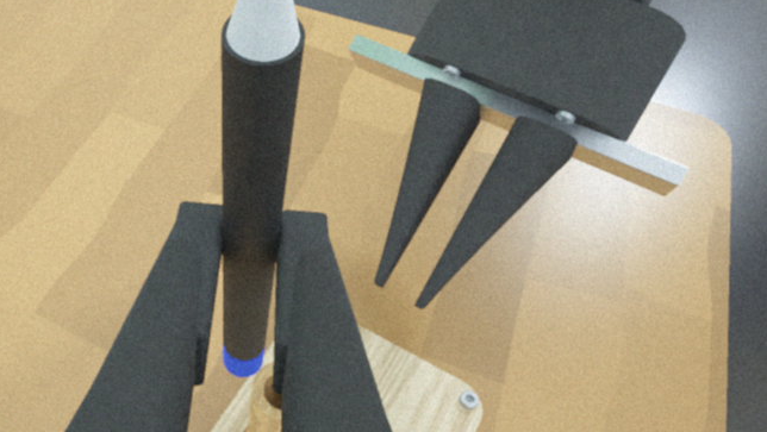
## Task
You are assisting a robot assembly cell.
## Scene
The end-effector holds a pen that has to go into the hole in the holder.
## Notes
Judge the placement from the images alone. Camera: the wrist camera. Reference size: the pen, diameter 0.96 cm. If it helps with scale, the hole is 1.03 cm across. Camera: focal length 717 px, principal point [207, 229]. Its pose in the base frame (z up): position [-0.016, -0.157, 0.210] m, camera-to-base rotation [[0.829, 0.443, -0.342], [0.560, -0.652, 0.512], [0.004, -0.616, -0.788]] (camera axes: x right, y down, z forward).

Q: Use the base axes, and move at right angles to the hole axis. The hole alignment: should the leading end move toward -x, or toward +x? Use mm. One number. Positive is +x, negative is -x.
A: 11
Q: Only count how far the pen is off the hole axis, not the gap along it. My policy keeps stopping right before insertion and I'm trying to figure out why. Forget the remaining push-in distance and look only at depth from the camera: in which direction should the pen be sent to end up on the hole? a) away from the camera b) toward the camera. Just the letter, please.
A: b
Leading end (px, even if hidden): [243, 359]
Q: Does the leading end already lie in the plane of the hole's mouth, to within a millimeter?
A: No
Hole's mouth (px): [284, 389]
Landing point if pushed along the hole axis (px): [241, 374]
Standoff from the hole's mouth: 8 mm
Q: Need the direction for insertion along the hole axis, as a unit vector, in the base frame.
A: [0.00, 0.00, -1.00]
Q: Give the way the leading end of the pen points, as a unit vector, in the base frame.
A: [-0.05, 0.12, -0.99]
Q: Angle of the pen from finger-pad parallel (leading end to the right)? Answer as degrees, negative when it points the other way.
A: 1
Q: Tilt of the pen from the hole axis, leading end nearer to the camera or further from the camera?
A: Further
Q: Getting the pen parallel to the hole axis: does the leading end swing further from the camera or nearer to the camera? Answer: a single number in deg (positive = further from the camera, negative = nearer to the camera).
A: -7
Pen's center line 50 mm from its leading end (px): [249, 259]
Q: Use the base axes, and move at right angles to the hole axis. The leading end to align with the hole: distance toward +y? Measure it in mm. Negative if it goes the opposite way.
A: 2
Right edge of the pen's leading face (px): [258, 362]
